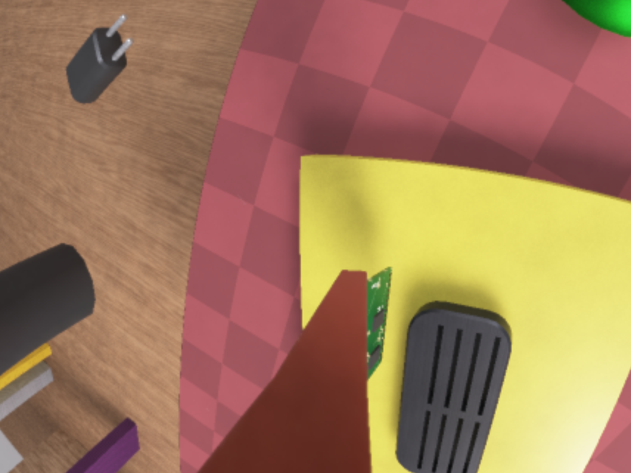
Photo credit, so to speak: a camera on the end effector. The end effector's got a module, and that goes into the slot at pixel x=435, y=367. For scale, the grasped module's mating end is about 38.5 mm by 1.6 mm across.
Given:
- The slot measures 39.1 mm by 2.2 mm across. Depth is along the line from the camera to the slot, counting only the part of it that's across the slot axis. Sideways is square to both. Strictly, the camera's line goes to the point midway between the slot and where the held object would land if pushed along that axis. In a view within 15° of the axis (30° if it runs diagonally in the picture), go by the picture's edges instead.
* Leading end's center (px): (385, 315)
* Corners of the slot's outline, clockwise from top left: (438, 324), (443, 325), (431, 404), (427, 403)
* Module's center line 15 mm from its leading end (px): (374, 326)
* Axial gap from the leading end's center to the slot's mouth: 5.1 mm
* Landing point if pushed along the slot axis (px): (389, 310)

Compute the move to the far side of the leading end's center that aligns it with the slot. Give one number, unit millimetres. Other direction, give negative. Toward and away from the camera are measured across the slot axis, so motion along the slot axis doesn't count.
12.8

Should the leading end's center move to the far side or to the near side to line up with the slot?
Far side

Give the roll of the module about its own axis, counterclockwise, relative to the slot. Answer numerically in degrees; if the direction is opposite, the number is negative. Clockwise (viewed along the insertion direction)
0

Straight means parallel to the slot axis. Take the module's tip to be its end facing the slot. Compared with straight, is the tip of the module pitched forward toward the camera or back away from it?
The tip is pitched back away from the camera.

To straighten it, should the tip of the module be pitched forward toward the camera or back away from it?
The tip should be pitched forward toward the camera.
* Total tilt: 10 degrees
